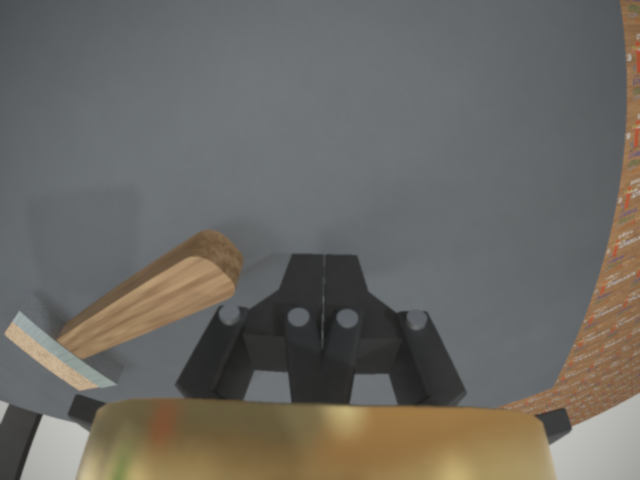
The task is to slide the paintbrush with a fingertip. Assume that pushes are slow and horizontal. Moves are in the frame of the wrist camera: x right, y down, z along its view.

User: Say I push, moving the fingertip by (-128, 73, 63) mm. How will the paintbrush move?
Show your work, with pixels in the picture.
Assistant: The push goes from (324, 275) to (111, 376).
In the picture, it goes mostly left.
The center of mass is at (72, 341).
The push's line passes below the center of mass.
Pushing left, below the center of mass, turns it clockwise.
Answer: It slides, and turns clockwise by about 15° (seen from above).

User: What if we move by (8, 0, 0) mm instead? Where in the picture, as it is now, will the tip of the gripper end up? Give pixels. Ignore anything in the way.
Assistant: (351, 275)

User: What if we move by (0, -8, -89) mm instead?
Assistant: (434, 443)

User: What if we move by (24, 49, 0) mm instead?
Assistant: (398, 421)

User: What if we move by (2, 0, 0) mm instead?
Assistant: (329, 275)
